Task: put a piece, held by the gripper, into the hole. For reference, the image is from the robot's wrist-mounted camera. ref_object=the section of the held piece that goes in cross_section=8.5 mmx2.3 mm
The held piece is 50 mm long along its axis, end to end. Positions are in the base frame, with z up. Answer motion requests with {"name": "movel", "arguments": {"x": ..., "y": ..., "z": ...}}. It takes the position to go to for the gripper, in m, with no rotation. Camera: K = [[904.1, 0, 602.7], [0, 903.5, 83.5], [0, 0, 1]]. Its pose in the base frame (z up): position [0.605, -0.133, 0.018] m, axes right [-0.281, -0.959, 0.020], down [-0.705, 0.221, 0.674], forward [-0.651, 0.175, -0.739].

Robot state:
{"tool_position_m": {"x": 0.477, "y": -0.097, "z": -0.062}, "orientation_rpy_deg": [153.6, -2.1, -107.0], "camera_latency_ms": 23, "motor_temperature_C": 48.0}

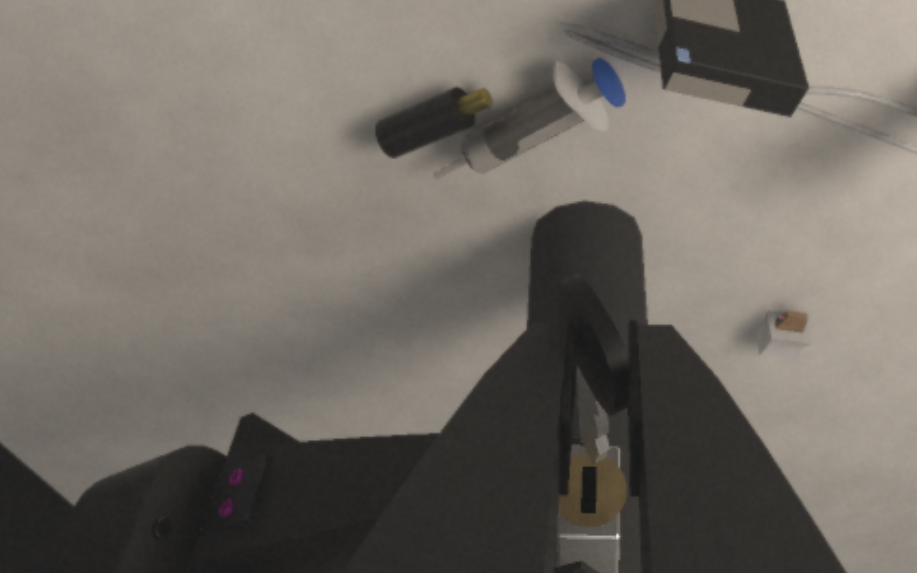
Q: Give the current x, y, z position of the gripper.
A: {"x": 0.477, "y": -0.097, "z": -0.062}
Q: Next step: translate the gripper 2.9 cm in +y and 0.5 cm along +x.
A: {"name": "movel", "arguments": {"x": 0.482, "y": -0.068, "z": -0.062}}
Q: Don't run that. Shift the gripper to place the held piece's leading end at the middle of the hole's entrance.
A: {"name": "movel", "arguments": {"x": 0.472, "y": -0.094, "z": -0.058}}
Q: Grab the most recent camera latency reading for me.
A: 23 ms
